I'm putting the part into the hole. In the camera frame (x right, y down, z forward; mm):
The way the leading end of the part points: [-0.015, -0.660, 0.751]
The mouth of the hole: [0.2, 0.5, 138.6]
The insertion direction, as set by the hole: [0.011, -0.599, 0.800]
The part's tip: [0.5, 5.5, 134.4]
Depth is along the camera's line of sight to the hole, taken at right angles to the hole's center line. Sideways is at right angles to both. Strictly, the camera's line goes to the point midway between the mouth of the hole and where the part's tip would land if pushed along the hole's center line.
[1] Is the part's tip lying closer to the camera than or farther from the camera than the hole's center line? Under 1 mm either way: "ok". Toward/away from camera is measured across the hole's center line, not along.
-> Farther
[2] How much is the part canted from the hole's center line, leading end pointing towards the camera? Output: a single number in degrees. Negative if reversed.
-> 4
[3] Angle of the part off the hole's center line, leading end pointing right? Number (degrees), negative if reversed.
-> -2
